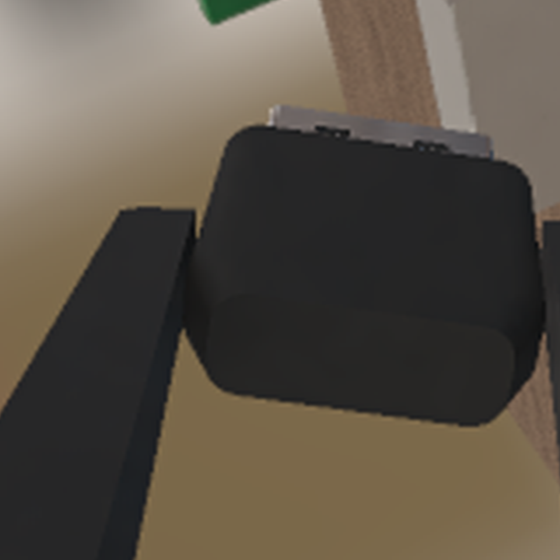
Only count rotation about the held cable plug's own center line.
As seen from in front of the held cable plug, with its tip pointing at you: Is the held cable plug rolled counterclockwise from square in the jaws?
Yes

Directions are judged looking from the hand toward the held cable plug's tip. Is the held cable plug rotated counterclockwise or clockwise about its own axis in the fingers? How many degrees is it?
6.3° clockwise

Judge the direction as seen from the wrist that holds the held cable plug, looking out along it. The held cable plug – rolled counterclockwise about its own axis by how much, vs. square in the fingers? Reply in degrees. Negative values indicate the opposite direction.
-6.3
